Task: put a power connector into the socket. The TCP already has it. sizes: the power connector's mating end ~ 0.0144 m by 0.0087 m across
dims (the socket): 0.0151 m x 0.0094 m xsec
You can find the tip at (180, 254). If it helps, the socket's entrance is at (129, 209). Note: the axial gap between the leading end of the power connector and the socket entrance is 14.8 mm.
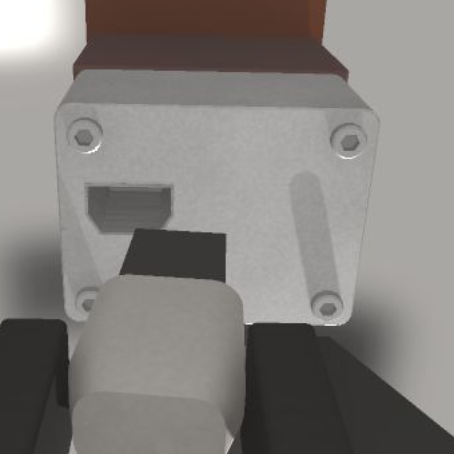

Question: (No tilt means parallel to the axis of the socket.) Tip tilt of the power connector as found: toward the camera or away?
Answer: As found, the tip is tilted 4.4° away from the camera.
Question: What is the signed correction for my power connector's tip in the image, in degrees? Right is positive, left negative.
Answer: -5.3°
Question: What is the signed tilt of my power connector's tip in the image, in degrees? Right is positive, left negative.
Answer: 5.3°
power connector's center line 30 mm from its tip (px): (158, 380)
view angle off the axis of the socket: 28.4°
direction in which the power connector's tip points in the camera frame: [0.08, -0.27, 0.96]
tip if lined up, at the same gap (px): (122, 253)
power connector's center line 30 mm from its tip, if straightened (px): (180, 399)
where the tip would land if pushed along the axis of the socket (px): (180, 210)
